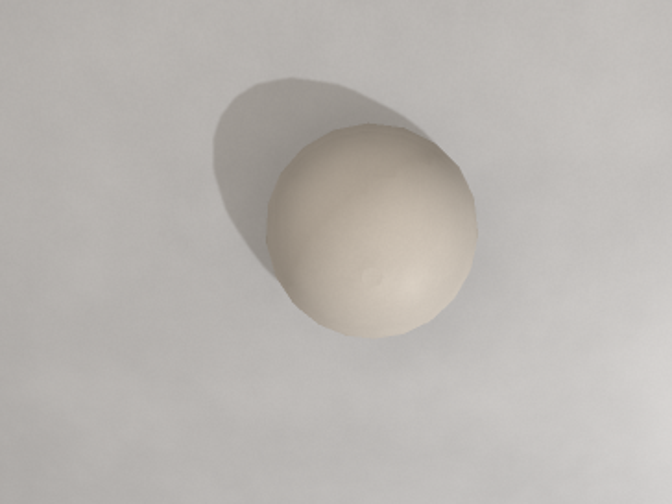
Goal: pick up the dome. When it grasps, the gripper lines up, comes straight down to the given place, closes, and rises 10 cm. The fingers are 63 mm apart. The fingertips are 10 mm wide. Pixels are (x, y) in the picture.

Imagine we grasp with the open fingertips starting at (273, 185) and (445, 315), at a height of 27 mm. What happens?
It slips out of the fingers as they lift.
